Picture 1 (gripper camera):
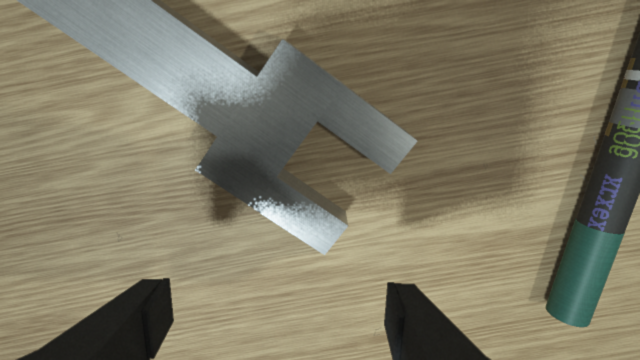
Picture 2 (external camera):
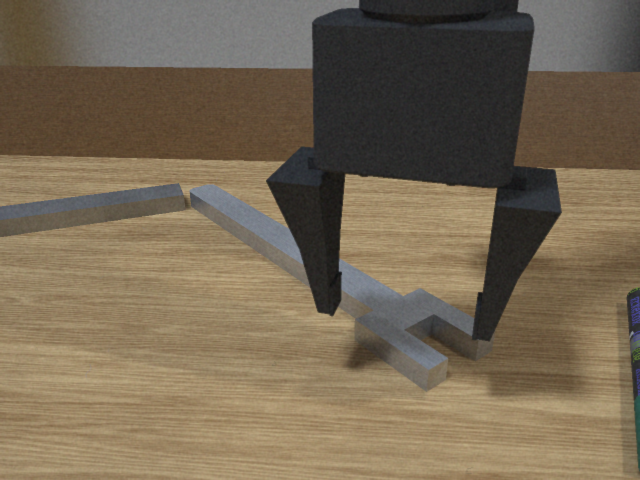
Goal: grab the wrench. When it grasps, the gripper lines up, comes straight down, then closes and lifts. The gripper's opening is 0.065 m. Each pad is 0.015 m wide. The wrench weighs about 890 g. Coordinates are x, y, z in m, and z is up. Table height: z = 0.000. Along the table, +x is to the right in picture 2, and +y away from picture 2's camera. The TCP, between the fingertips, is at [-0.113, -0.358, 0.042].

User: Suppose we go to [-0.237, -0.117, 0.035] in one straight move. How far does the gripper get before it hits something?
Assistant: All the way
